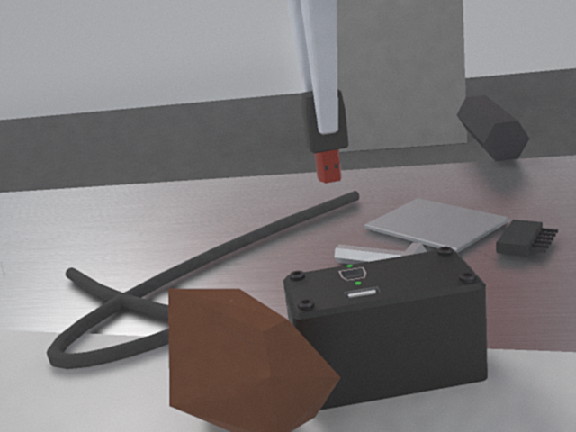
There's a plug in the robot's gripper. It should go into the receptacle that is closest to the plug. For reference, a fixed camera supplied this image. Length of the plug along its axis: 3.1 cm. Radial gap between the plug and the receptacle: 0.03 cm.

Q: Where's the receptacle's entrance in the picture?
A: (353, 274)
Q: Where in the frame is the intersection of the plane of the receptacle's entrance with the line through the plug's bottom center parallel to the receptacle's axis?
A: (340, 274)
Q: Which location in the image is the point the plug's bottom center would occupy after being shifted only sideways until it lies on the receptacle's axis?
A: (344, 179)
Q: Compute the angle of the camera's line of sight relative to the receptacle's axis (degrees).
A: 64°
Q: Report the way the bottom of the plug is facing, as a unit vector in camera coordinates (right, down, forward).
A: [0.12, 0.93, 0.36]
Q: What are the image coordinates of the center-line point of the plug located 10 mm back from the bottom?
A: (327, 152)
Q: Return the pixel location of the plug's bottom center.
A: (330, 179)
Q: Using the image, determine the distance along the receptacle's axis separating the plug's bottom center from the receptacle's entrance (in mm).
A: 37.6 mm
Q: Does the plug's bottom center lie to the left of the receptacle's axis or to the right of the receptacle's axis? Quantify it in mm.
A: Left, 4.8 mm
